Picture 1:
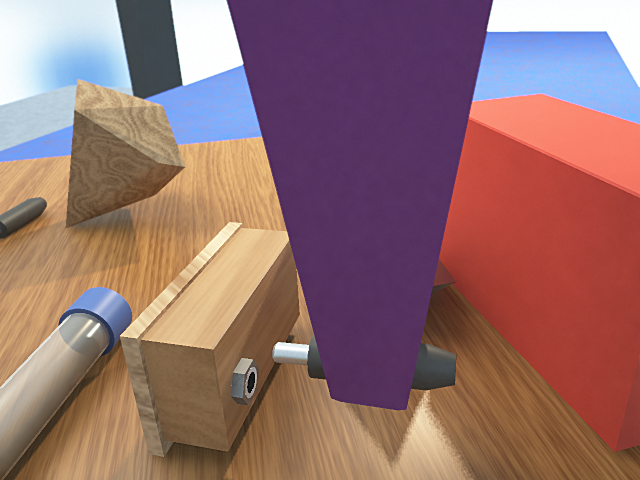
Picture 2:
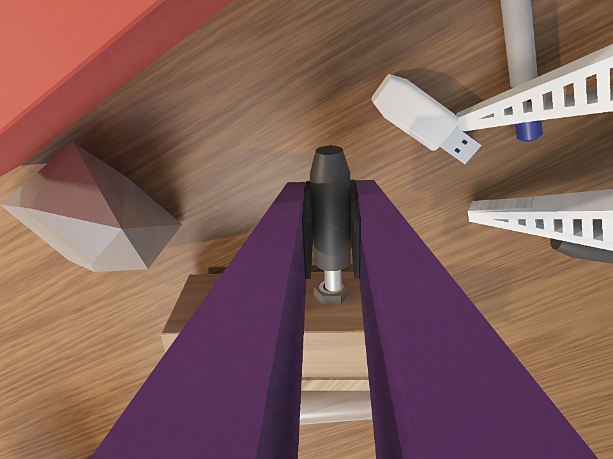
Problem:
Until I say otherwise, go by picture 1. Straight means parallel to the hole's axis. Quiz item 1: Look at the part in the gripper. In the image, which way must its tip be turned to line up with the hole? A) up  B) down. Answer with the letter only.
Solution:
A

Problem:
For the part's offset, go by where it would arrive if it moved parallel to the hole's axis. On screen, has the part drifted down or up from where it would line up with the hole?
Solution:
Up

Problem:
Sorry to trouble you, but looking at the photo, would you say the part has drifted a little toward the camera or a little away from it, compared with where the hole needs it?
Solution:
toward
